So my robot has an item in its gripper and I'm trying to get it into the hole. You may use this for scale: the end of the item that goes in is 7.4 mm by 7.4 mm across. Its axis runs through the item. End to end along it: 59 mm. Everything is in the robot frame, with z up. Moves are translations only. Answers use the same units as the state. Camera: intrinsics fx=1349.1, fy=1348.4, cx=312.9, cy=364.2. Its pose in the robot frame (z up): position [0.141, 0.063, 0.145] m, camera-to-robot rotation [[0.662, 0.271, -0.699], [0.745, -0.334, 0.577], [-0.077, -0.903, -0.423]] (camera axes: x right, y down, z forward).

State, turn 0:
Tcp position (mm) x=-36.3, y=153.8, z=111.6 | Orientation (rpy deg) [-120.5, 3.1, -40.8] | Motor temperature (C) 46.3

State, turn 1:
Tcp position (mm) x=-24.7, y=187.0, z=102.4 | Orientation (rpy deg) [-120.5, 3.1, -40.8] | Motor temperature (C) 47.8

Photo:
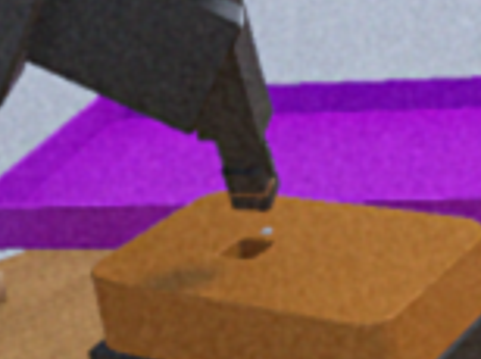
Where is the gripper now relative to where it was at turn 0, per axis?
x=11.6, y=33.2, z=-9.2

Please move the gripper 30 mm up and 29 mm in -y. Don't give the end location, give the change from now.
x=0.0, y=-29.0, z=30.0

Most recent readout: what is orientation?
[-120.5, 3.1, -40.8]
